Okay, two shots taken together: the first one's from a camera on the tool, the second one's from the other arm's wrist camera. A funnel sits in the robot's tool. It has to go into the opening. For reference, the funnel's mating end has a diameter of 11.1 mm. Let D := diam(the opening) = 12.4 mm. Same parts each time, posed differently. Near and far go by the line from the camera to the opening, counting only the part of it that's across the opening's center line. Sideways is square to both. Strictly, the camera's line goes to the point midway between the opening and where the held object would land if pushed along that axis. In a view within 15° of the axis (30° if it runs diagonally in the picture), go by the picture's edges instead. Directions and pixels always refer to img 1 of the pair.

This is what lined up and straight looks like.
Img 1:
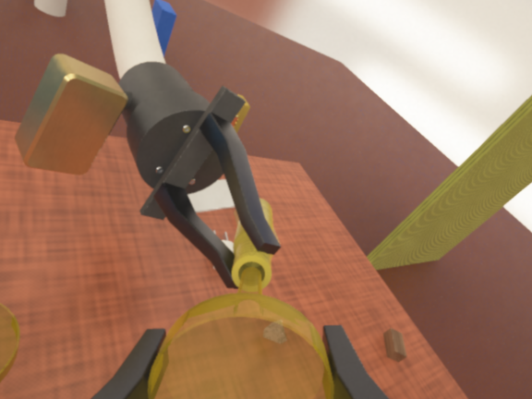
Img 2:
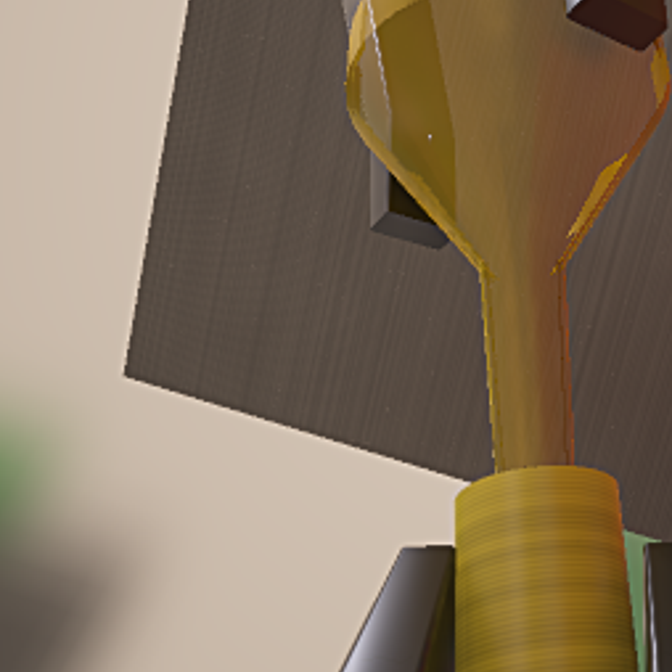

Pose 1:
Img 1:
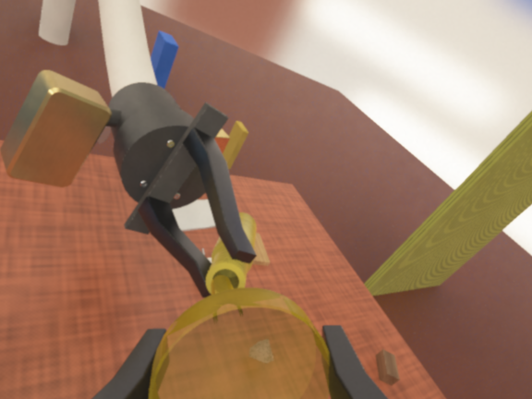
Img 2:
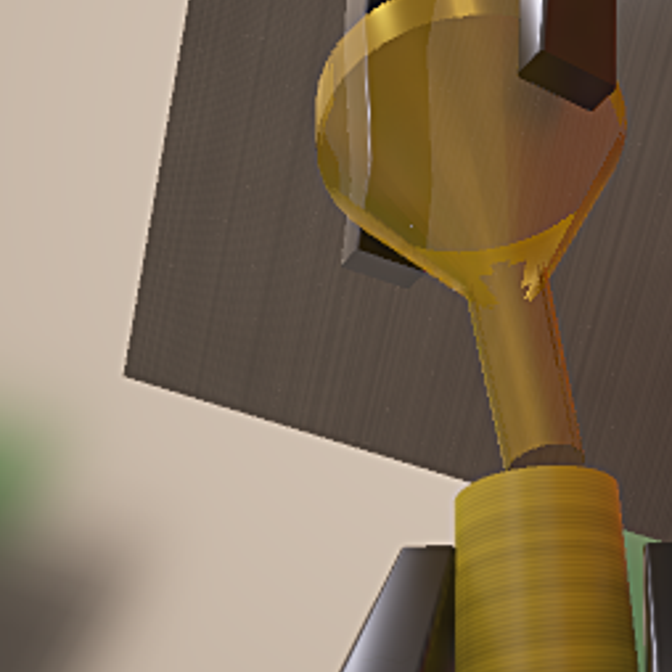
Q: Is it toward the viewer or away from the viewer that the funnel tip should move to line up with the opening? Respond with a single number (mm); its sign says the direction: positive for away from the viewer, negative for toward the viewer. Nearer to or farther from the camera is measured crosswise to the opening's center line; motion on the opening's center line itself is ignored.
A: -0.7
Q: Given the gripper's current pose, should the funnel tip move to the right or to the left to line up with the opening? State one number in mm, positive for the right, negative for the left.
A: 1.8
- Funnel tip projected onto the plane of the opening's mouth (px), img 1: x=221, y=282
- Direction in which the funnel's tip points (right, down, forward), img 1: [-0.24, -0.17, 0.96]

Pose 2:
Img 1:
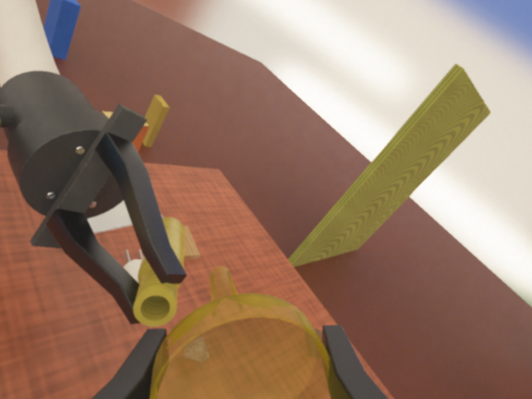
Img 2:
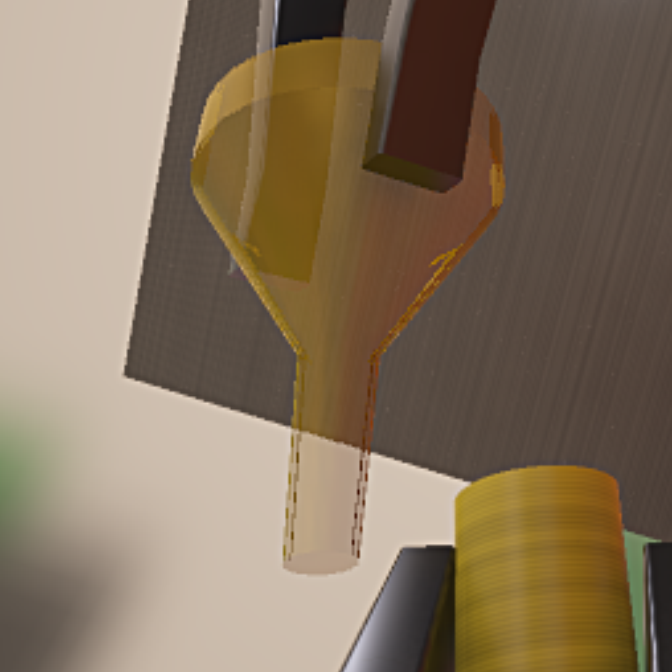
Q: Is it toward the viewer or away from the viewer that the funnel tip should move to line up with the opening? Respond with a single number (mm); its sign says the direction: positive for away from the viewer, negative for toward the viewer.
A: 14.4
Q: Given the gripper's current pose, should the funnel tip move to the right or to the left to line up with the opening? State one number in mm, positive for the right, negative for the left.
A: -27.7
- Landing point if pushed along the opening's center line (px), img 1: x=219, y=274
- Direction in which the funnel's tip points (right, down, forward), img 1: [-0.24, -0.26, 0.94]

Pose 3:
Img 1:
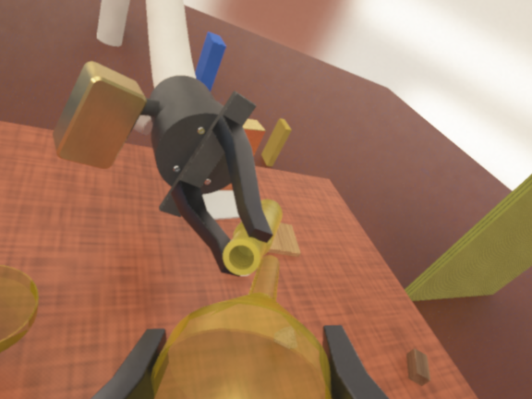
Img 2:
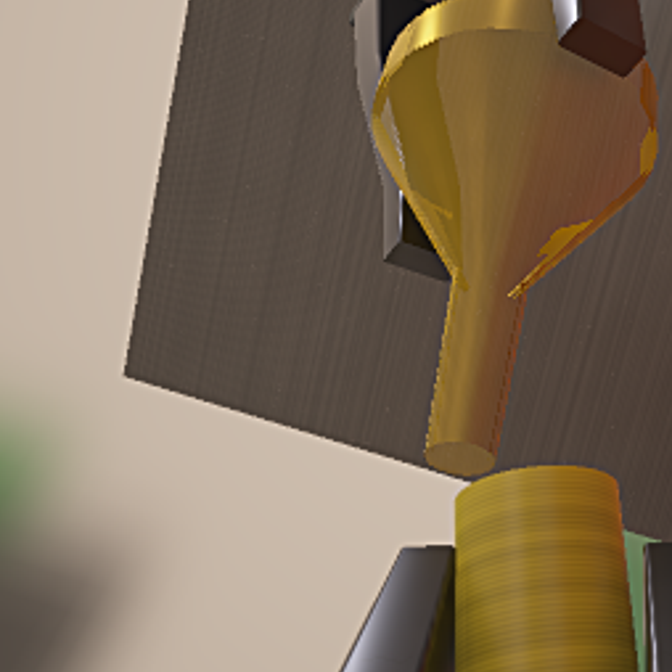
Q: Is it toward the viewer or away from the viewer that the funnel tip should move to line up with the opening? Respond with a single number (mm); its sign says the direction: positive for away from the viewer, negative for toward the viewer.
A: 7.1
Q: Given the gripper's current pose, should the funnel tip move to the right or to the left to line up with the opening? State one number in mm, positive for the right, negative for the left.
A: -13.1
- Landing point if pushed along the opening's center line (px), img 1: x=272, y=256
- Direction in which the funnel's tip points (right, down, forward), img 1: [0.12, -0.36, 0.93]

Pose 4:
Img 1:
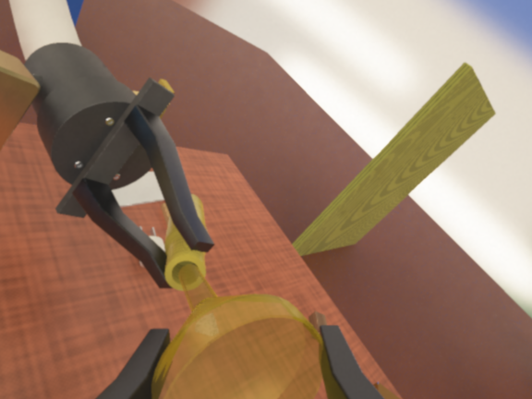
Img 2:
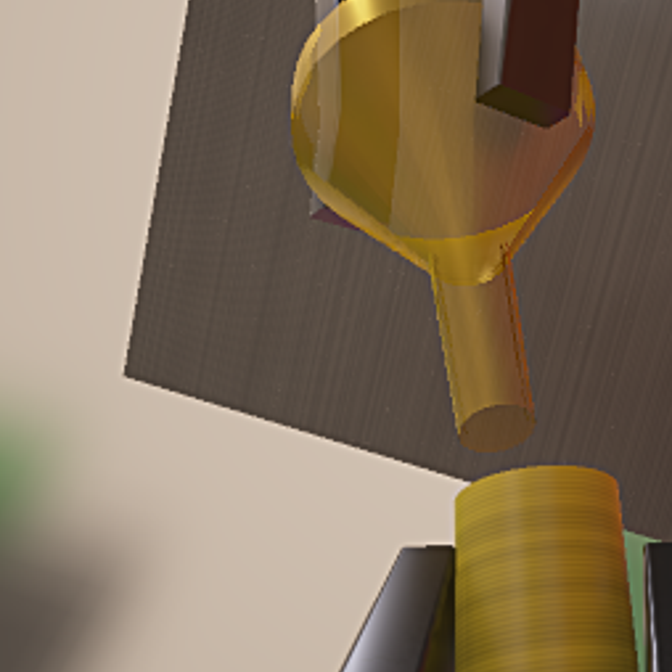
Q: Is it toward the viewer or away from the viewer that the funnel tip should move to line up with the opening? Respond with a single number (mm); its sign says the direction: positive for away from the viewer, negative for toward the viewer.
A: 3.9
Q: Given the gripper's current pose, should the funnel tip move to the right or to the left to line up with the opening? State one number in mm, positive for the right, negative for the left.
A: -1.4
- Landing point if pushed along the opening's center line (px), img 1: x=188, y=265
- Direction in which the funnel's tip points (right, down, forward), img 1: [-0.45, -0.29, 0.84]
